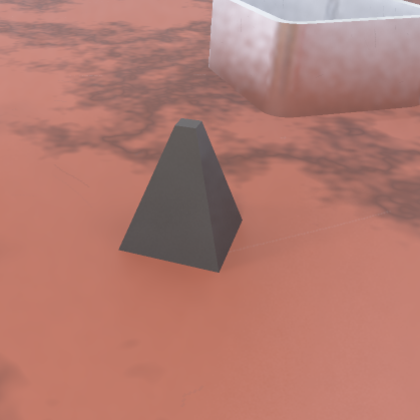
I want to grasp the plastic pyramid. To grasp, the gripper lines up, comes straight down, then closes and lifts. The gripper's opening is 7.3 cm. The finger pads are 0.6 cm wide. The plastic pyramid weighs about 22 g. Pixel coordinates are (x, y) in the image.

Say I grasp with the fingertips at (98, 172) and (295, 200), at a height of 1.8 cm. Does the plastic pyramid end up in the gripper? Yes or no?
Yes
